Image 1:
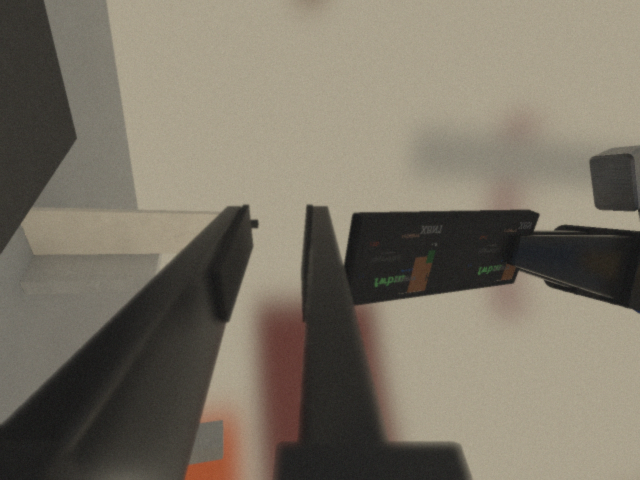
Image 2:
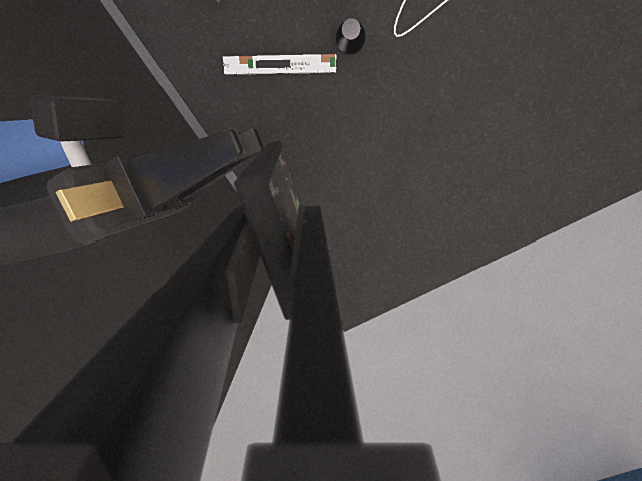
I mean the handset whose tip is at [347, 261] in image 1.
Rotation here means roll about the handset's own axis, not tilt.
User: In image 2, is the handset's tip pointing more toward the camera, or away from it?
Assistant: away
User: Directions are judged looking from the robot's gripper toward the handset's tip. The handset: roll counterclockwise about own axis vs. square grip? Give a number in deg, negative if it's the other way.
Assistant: 16
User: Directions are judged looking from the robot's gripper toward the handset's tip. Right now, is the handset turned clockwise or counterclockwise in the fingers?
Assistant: counterclockwise
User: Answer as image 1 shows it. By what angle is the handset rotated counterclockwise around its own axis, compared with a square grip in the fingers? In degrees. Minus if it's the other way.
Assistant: -16
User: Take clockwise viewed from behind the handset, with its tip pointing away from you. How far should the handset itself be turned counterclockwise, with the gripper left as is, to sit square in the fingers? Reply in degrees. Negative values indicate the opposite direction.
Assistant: -16
